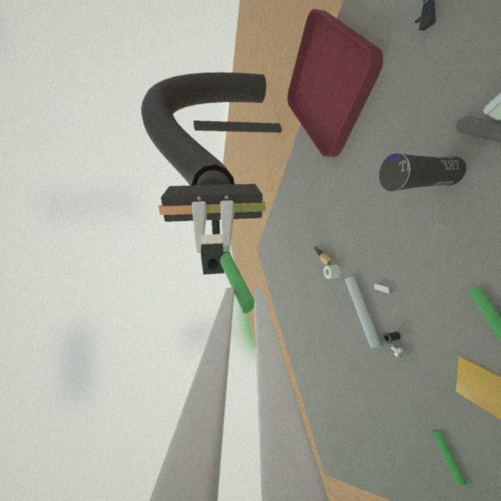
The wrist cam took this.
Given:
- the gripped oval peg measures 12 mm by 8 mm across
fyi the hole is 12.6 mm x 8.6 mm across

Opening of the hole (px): (213, 264)
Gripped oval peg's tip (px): (225, 258)
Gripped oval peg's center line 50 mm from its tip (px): (248, 305)
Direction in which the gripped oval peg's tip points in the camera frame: [-0.36, -0.56, 0.75]
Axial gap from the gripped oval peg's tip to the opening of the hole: 1.4 mm
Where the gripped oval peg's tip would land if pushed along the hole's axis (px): (225, 257)
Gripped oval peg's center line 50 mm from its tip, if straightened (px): (229, 311)
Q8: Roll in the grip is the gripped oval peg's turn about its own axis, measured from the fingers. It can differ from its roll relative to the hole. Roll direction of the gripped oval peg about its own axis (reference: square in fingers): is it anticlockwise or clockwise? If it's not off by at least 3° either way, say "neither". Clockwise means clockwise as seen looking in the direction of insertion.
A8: Clockwise
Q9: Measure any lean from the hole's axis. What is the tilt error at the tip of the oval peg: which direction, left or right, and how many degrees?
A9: Left, 14°
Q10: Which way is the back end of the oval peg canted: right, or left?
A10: It's canted right.
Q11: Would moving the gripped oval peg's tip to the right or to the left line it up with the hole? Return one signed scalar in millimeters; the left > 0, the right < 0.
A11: 9.9
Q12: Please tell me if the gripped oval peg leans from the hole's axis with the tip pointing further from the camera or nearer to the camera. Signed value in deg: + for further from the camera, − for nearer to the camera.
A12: 4
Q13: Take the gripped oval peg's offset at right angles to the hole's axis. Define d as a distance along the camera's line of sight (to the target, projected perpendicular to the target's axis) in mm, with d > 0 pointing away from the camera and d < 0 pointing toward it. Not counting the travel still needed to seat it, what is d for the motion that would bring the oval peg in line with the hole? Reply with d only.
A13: 7.3
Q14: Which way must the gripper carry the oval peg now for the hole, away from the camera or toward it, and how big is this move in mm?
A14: Away from the camera, 7.3 mm.
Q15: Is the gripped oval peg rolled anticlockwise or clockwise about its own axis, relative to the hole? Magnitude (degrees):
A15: Clockwise, 22°
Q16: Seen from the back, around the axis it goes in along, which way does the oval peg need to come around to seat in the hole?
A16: Counterclockwise
